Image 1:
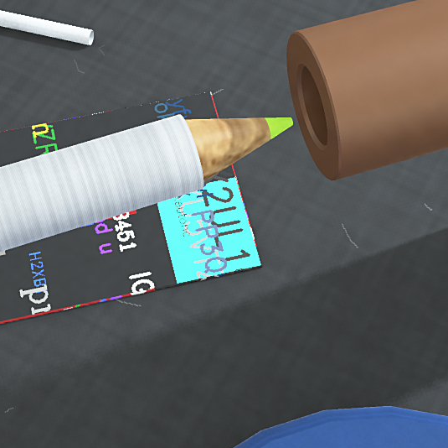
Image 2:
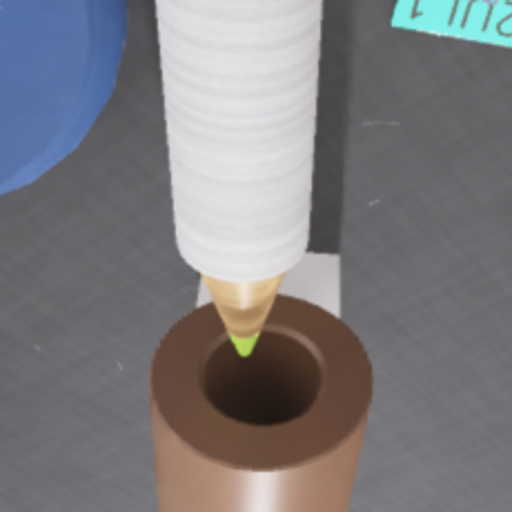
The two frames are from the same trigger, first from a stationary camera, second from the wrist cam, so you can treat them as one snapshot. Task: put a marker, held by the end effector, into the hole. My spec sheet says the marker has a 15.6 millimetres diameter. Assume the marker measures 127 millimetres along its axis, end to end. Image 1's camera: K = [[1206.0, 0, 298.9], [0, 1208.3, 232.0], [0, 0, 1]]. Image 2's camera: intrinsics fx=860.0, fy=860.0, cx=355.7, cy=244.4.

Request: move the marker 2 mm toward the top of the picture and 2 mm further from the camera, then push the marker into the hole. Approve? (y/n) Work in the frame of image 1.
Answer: Yes. It's already straight, so go ahead.
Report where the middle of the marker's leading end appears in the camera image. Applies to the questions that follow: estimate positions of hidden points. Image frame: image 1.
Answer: (291, 121)
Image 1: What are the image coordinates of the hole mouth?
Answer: (311, 107)
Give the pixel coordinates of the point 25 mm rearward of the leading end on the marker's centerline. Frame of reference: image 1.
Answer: (175, 156)
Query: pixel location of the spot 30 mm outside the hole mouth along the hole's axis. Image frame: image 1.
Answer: (172, 144)
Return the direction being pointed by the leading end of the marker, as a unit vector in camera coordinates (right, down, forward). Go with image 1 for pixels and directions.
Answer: [0.93, -0.30, 0.23]
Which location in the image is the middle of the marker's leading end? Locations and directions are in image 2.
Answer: (244, 351)
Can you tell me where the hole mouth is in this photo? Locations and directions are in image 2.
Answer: (263, 372)
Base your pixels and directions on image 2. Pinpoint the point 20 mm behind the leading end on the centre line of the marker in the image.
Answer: (243, 246)
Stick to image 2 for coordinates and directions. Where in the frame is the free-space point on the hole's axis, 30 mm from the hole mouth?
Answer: (274, 214)
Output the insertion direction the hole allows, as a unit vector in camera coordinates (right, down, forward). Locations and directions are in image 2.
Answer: [-0.12, 0.72, 0.68]
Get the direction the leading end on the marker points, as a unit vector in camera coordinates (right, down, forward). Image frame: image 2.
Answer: [-0.08, 0.72, 0.69]
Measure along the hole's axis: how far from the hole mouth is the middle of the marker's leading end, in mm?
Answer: 5 mm
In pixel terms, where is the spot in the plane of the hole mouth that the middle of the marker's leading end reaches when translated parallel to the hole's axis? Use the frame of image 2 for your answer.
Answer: (243, 375)
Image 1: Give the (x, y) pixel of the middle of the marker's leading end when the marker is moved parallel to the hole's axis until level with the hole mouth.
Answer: (316, 114)
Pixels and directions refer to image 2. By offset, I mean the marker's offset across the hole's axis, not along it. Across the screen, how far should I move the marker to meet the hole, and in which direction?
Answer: 3 mm to the right
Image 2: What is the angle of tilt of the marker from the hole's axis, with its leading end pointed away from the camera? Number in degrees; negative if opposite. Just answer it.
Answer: +0.2
